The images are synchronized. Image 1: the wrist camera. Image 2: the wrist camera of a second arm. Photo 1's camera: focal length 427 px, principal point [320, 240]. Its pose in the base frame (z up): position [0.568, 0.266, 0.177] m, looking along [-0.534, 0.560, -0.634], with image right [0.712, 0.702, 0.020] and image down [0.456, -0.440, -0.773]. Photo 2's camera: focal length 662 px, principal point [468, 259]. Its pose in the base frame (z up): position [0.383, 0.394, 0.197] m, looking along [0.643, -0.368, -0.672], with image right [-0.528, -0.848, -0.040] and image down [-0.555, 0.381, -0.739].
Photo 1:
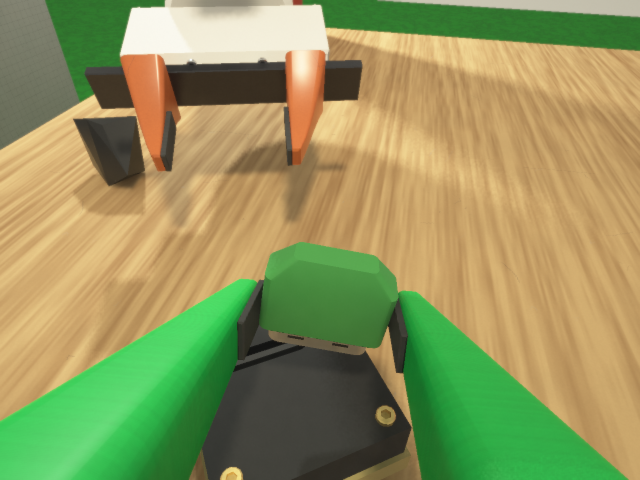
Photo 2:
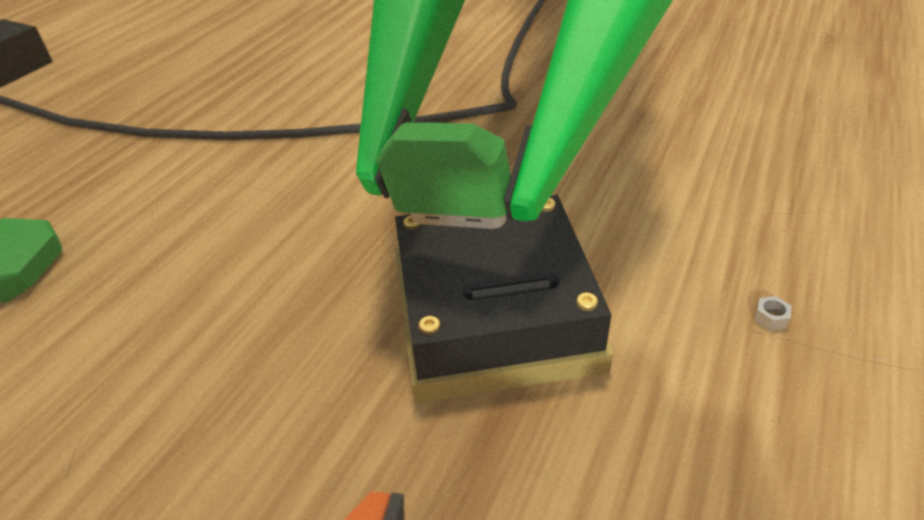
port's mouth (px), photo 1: [264, 351]
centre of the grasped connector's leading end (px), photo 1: [317, 339]
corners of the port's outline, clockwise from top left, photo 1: [218, 357], [301, 330], [309, 346], [224, 375]
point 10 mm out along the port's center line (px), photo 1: [262, 332]
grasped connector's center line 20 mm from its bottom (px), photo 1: [329, 288]
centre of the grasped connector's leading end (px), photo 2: [458, 218]
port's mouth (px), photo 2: [511, 286]
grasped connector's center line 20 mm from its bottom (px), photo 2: [442, 163]
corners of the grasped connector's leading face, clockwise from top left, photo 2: [418, 208], [508, 213], [501, 229], [410, 223]
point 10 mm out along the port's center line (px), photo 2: [511, 260]
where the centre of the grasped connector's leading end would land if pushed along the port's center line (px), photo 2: [461, 261]
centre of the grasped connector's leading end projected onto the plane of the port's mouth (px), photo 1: [316, 372]
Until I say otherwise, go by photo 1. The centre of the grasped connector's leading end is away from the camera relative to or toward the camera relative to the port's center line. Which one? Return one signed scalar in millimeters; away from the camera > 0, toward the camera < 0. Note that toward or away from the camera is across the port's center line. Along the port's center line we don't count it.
-9.1
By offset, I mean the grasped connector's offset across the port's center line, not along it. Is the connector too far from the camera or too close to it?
Too close to the camera, by 9.1 mm.
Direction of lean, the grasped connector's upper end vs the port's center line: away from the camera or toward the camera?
away
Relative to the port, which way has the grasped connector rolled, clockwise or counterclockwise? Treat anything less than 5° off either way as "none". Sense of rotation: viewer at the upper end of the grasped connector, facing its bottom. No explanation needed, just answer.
clockwise
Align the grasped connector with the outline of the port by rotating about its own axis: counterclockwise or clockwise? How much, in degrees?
28° counterclockwise
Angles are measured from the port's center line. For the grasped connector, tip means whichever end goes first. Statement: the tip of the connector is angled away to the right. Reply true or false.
false
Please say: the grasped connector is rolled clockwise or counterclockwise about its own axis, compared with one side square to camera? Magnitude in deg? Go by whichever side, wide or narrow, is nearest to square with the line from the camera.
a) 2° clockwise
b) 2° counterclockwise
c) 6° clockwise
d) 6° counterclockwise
d
